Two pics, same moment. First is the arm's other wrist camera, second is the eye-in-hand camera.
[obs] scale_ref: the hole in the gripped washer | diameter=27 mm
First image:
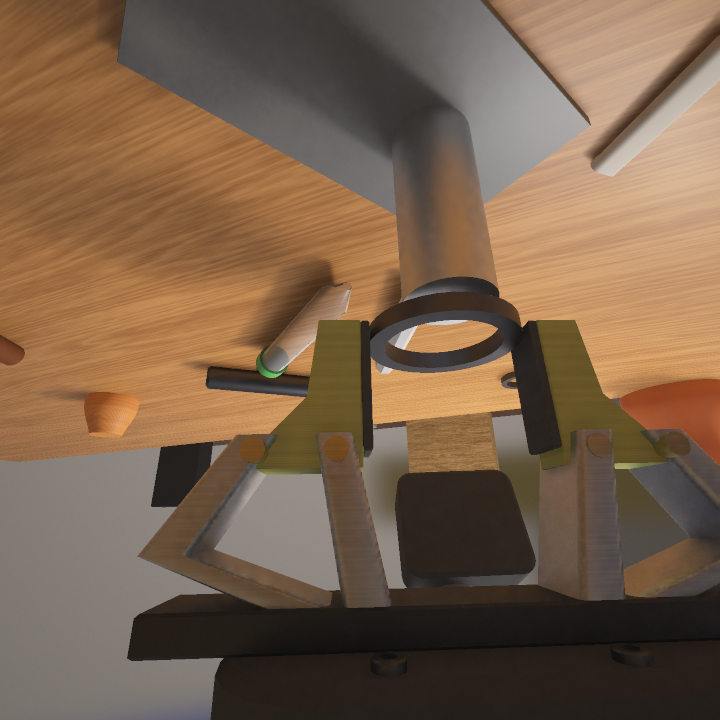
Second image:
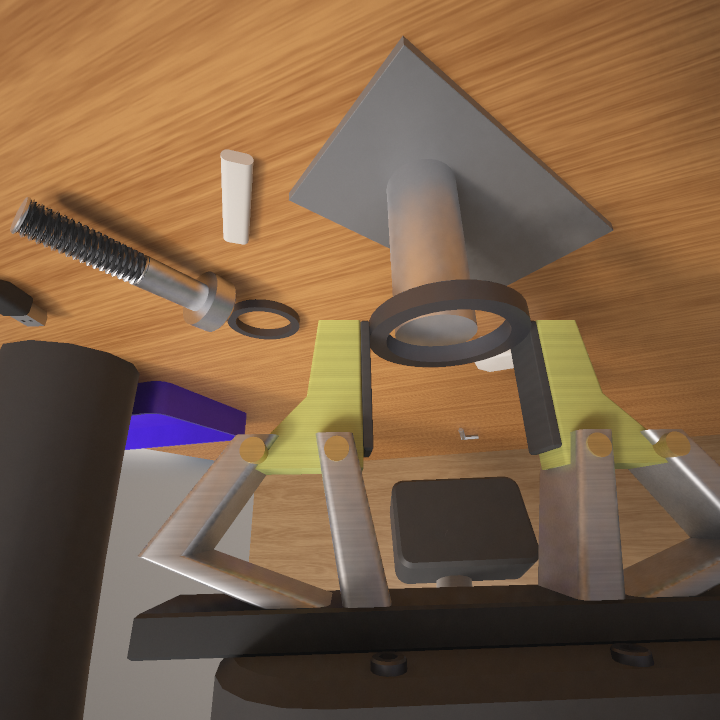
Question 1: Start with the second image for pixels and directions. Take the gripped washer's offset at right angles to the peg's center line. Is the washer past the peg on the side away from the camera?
No
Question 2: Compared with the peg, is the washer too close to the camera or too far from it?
Too close
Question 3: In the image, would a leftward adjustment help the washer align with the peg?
Yes
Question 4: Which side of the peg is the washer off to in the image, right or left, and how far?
Right, 2.5 mm
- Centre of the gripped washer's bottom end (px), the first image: (440, 330)
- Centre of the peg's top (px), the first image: (449, 303)
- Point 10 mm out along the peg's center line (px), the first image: (455, 346)
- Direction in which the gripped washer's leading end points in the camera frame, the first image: [-0.02, -0.93, 0.37]
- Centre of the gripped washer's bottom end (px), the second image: (445, 322)
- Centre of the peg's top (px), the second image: (435, 334)
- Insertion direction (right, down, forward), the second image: [-0.02, -0.93, 0.37]
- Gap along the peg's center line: 1.6 mm
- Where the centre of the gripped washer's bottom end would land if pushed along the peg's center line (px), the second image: (444, 315)
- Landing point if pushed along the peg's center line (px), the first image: (440, 324)
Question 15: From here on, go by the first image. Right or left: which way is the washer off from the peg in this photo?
It's off to the left.
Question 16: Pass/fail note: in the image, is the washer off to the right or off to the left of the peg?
Off to the left
